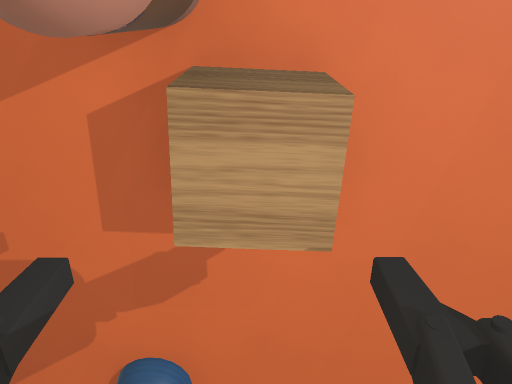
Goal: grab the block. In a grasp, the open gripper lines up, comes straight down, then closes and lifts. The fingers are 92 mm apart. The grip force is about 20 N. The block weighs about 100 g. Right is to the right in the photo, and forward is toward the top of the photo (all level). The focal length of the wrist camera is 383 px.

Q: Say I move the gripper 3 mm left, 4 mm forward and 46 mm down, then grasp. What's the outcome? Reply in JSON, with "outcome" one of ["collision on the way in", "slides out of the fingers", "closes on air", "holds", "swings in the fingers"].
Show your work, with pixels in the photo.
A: Open fingertips: [110, 196] and [334, 196]
Their height above the table: 28 mm
Way in: clear.
The fingers overlap it by 26 mm from their tips.
Width at the pads: 58 mm
Once gripped, the pads press on it head-on.
Weight: about 100 g
Center of mass: [256, 151], 19 mm horizontally from the middle of where it's gripped
The pads can hold that.
Answer: {"outcome": "holds"}

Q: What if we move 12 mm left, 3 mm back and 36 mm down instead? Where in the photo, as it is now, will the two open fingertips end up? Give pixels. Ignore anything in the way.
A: [81, 222] and [314, 222]

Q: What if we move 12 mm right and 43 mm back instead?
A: [129, 370] and [390, 370]

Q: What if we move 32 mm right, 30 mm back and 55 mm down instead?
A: [202, 253] and [397, 253]

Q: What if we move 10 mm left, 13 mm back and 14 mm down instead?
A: [68, 276] and [328, 276]

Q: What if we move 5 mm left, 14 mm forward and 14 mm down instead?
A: [65, 209] and [349, 209]
